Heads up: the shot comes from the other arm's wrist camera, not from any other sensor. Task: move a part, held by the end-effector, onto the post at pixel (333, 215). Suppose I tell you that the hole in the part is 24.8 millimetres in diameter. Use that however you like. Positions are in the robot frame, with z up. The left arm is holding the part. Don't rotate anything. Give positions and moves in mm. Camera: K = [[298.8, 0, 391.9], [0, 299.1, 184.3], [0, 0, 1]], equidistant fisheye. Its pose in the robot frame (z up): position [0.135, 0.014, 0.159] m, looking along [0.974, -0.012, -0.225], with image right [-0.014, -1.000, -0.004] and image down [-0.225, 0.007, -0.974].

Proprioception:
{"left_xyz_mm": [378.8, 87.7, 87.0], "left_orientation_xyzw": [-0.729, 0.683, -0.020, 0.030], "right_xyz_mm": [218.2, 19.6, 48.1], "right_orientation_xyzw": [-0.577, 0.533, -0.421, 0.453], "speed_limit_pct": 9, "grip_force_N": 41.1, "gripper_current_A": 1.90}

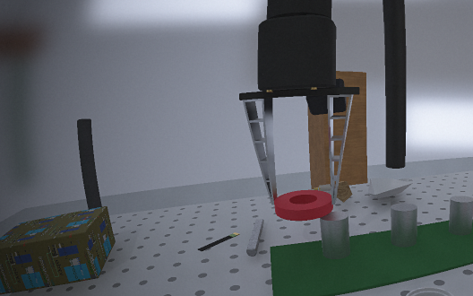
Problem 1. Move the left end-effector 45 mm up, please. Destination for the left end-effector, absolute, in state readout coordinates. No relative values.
[378.8, 87.7, 132.0]
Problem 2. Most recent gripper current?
1.90 A
